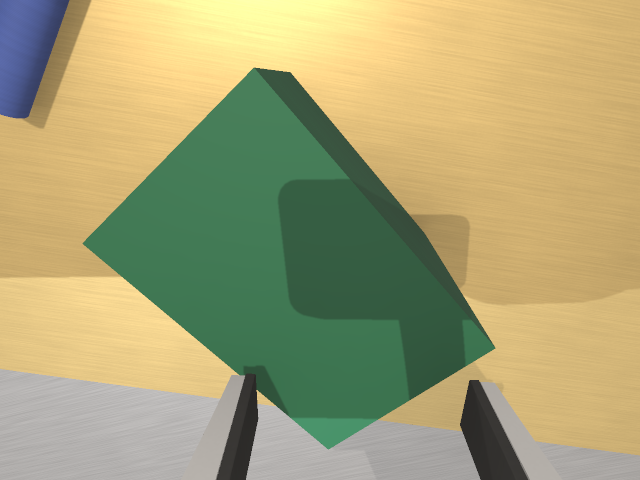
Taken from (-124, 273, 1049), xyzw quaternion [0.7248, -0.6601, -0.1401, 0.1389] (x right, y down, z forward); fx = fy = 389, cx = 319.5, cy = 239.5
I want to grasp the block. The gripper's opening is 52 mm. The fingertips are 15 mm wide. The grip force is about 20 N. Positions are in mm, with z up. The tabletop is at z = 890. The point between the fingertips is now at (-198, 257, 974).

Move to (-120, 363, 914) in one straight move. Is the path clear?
No

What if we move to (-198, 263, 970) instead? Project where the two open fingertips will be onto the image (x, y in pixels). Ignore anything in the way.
(240, 382) and (438, 387)
